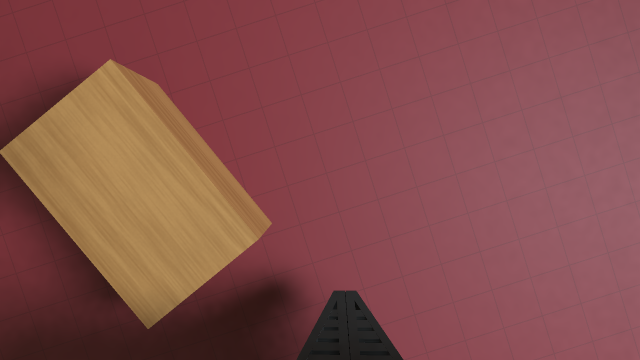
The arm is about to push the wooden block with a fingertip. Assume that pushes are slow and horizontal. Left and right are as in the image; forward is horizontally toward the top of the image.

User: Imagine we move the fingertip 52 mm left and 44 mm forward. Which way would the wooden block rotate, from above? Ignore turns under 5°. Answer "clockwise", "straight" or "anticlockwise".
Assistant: anticlockwise
